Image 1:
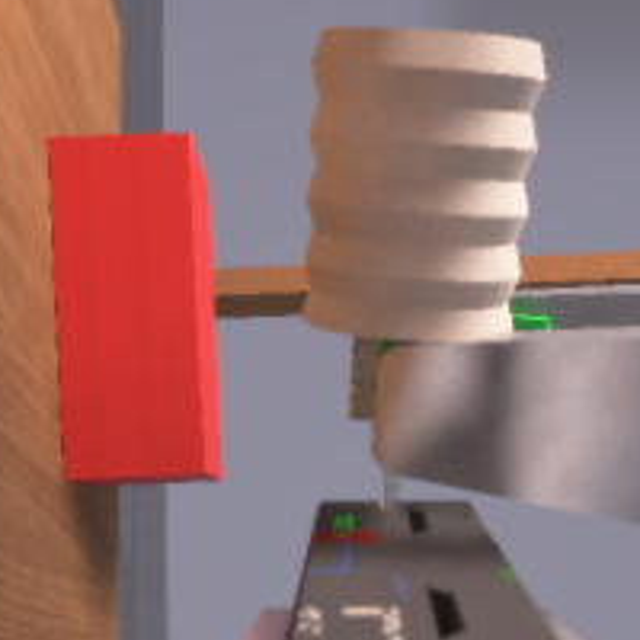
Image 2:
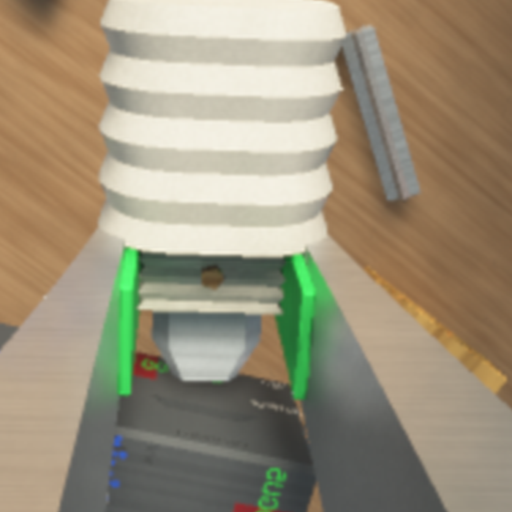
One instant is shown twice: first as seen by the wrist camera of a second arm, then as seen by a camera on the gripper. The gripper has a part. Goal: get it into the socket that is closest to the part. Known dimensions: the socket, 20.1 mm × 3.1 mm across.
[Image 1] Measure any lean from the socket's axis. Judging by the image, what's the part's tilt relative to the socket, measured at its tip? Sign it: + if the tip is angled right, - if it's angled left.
-4°

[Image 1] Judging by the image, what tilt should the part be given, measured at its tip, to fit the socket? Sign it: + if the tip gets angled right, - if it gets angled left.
4°

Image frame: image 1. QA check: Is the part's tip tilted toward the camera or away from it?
The tip is tilted 11° away from the camera.

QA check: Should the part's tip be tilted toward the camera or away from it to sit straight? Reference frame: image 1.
The tip should be tilted 11° toward the camera.

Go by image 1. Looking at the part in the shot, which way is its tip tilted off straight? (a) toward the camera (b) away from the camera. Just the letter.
b

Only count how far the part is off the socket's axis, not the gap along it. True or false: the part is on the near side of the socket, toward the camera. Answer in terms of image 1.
True

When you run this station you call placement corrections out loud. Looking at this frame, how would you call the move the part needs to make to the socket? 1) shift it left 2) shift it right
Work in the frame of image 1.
2
